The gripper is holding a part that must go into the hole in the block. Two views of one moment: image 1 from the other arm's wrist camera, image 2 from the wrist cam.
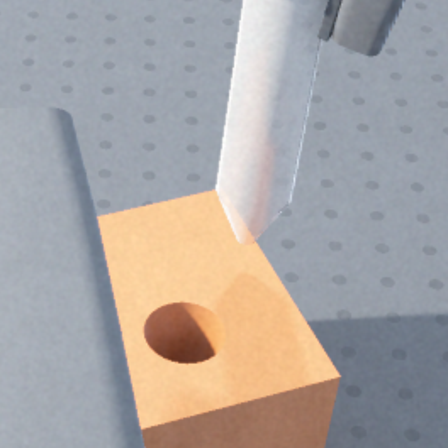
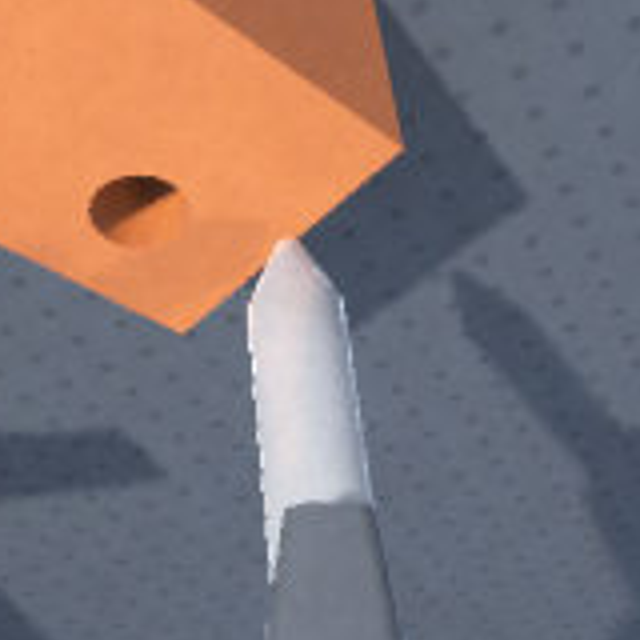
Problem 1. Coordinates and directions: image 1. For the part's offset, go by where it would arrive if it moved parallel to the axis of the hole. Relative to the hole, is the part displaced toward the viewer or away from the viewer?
Away from the viewer
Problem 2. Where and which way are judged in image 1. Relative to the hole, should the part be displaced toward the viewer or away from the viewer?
Toward the viewer
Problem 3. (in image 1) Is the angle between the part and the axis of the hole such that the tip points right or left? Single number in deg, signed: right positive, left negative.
-1
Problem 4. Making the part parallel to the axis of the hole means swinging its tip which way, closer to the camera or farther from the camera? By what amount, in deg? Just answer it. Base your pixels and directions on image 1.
0 degrees
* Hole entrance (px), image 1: x=184, y=332
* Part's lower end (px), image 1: x=246, y=238
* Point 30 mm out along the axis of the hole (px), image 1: x=202, y=169
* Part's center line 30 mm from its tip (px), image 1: x=274, y=71
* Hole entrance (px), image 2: x=140, y=212
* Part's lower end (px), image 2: x=288, y=246
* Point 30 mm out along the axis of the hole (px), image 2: x=141, y=432
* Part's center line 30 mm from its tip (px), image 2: x=314, y=474
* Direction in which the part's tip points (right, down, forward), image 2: [-0.10, -0.80, 0.59]
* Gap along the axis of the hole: 4.9 mm
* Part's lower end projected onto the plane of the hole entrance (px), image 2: x=284, y=215
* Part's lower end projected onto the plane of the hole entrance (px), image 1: x=242, y=262
